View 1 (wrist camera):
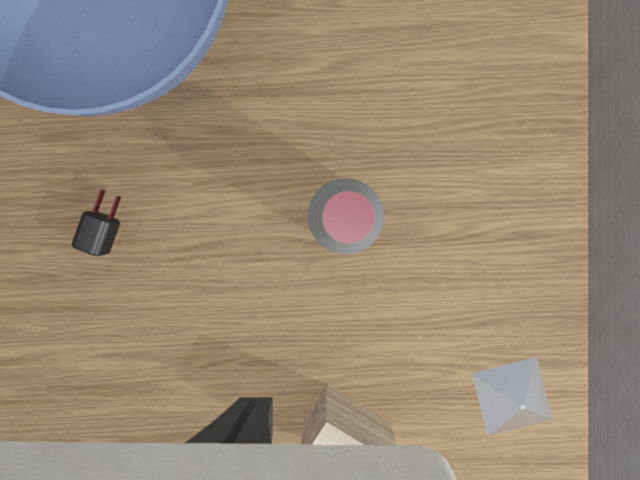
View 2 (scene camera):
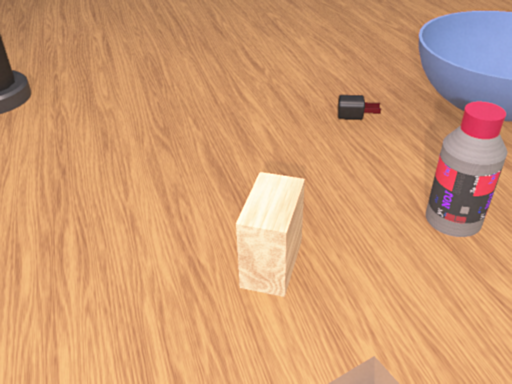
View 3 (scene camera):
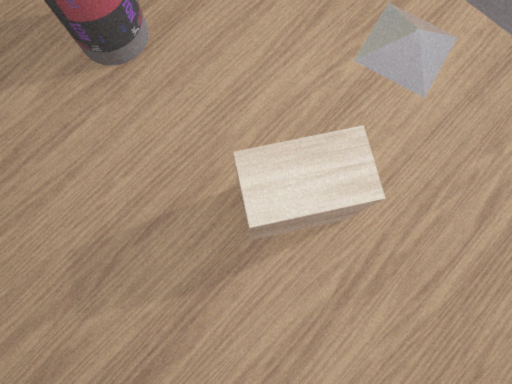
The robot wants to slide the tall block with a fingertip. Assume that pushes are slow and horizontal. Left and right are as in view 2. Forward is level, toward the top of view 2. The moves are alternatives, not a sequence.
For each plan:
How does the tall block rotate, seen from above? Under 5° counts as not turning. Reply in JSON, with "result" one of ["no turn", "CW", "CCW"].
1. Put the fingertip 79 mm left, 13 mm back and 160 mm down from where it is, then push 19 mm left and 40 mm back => {"result": "CCW"}
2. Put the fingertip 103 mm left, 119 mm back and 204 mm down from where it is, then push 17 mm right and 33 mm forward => {"result": "CCW"}
